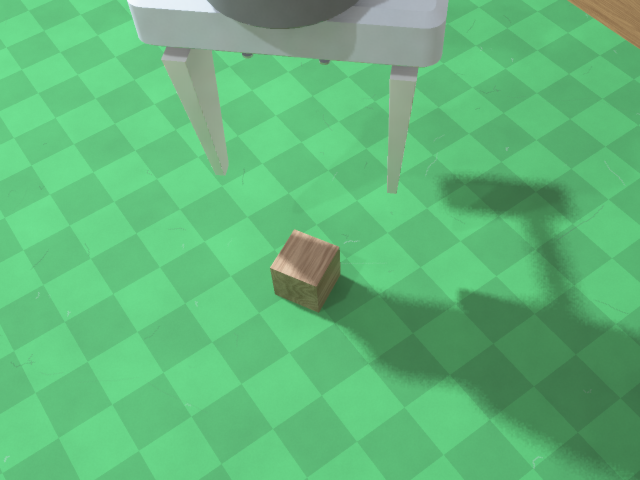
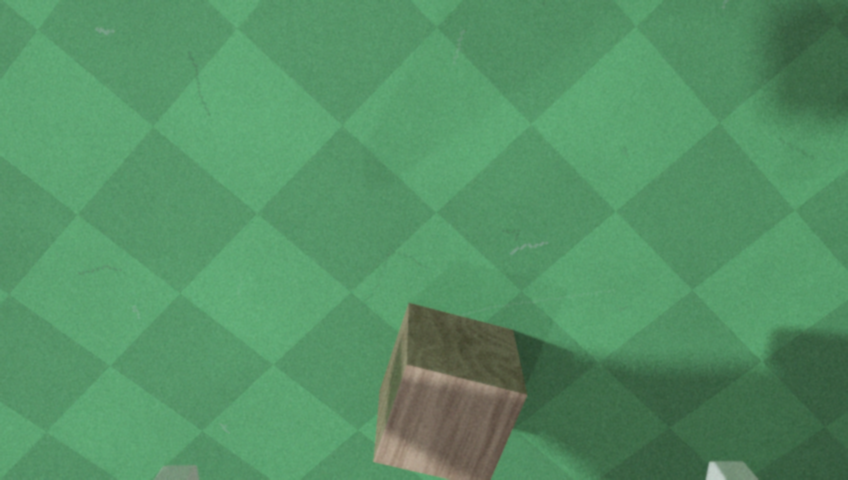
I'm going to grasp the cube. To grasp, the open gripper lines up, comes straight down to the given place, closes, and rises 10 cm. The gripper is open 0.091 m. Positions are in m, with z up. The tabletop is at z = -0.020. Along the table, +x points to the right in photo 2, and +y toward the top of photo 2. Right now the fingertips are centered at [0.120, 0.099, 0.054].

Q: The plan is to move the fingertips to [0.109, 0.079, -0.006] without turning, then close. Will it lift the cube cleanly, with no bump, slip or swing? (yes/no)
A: yes
